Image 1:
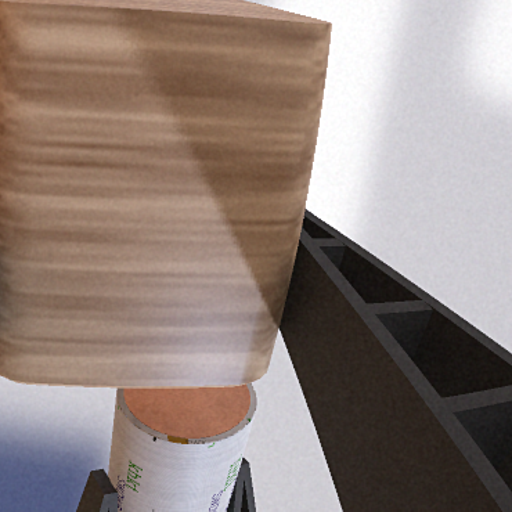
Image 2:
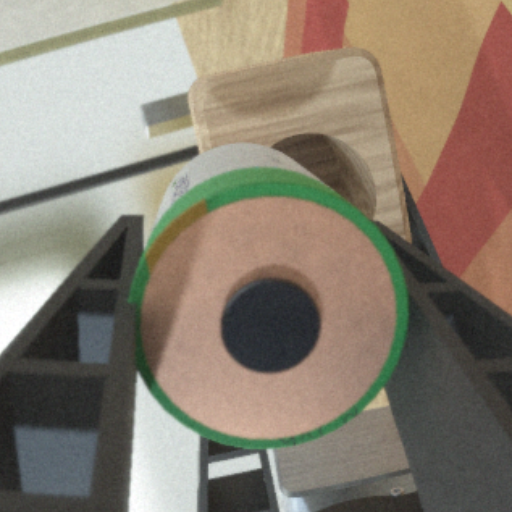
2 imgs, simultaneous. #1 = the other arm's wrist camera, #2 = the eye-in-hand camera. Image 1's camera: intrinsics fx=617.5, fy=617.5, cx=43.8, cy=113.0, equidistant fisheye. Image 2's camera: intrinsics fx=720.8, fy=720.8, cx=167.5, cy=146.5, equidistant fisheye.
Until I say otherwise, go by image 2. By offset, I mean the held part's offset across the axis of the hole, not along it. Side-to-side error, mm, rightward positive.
-19.4 mm
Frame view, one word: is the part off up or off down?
up
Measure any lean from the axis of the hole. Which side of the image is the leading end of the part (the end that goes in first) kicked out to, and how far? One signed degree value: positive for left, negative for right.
-2°
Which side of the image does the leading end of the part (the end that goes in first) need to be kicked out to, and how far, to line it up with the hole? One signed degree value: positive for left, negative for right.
2°
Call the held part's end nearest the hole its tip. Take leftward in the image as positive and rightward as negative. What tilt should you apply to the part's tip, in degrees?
2°
